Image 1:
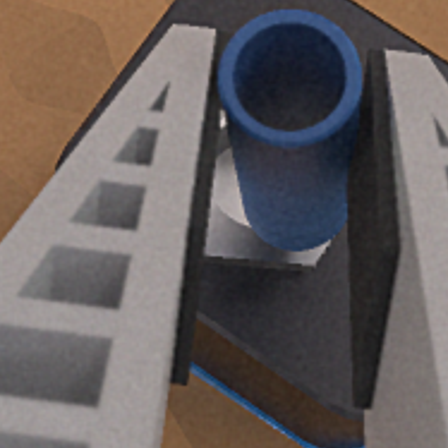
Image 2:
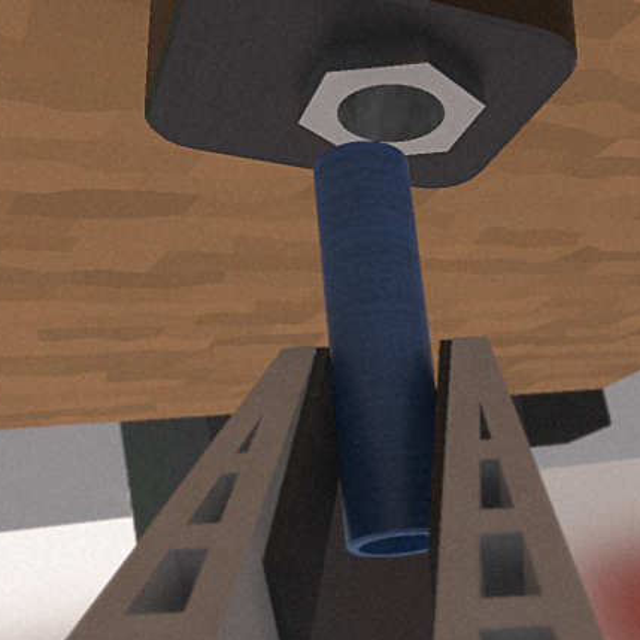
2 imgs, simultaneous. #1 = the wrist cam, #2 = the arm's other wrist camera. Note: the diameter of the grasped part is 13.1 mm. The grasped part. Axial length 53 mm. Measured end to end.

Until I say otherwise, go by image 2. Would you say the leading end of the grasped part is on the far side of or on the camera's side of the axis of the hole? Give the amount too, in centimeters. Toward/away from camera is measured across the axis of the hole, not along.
Camera's side, 0.59 cm
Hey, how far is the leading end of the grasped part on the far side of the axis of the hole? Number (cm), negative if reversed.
-0.59
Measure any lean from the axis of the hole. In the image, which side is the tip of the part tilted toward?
Left
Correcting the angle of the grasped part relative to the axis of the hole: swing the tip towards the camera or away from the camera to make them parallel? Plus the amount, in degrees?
Towards, 3 degrees
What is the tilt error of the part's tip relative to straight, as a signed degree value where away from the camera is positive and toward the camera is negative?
+3°
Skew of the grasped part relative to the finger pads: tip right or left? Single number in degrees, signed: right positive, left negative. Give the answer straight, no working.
-5
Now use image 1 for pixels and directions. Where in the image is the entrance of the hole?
(266, 169)
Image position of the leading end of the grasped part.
(296, 197)
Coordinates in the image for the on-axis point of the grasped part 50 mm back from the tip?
(290, 85)
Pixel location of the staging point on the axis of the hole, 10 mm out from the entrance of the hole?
(271, 147)
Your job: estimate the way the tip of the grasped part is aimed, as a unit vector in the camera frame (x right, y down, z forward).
[0.11, 0.23, 0.97]
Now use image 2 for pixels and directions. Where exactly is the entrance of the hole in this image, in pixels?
(391, 114)
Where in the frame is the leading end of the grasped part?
(360, 167)
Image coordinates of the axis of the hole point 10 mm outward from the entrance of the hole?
(392, 175)
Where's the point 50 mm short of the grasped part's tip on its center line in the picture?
(398, 521)
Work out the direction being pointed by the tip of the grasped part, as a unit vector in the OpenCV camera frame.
[-0.12, -0.93, 0.35]
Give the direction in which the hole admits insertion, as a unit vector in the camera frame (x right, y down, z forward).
[-0.04, -0.95, 0.30]
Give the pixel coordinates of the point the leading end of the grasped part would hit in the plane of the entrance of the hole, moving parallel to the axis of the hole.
(359, 92)
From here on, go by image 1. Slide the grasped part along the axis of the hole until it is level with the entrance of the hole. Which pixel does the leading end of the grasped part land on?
(289, 220)
